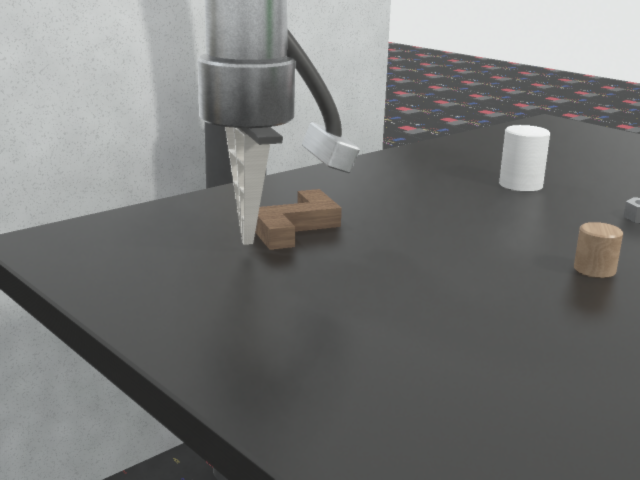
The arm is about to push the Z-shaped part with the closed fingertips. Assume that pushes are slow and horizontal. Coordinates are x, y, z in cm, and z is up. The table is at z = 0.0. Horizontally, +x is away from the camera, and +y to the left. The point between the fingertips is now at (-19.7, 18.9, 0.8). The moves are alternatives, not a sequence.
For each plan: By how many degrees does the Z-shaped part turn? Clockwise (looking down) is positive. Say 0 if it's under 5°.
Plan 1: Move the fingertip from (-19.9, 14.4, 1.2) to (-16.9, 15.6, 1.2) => 7
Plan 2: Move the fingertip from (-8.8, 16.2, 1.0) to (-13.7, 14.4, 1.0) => 0
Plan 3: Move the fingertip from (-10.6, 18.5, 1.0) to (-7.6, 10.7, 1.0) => 30
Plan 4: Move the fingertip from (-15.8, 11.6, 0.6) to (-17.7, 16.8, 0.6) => 15
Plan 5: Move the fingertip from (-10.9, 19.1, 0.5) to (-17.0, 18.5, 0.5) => -30
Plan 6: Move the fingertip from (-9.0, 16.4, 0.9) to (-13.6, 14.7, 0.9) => 0
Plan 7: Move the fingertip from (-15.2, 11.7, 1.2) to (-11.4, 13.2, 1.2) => -26
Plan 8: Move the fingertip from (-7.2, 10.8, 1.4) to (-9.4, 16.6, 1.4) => -30
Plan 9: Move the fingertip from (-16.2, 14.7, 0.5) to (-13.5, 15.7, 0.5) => 9
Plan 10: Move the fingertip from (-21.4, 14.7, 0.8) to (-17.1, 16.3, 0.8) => 10
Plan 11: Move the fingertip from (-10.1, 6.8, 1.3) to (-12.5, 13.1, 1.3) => 0
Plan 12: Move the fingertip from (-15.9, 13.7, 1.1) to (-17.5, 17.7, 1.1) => 18
